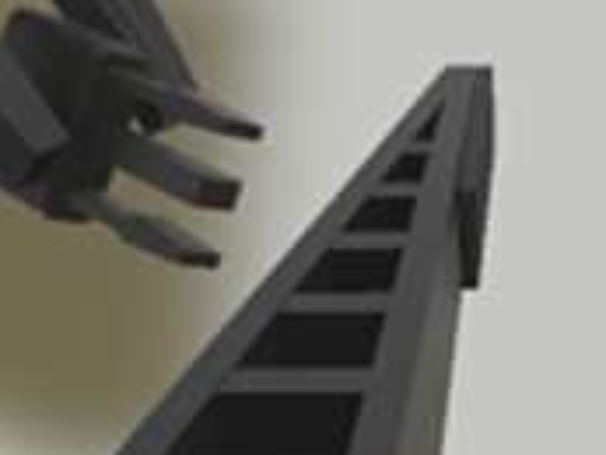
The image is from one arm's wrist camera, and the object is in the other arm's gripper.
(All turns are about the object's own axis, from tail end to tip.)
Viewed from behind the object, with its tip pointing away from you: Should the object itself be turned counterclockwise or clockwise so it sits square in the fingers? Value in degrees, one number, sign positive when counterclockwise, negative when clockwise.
-28
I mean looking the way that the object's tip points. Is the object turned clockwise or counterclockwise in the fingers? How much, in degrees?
28 deg counterclockwise
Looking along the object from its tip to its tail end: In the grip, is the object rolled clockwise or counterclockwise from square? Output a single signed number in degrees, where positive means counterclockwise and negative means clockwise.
-28
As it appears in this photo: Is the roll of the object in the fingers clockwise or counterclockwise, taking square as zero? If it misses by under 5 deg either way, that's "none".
Clockwise
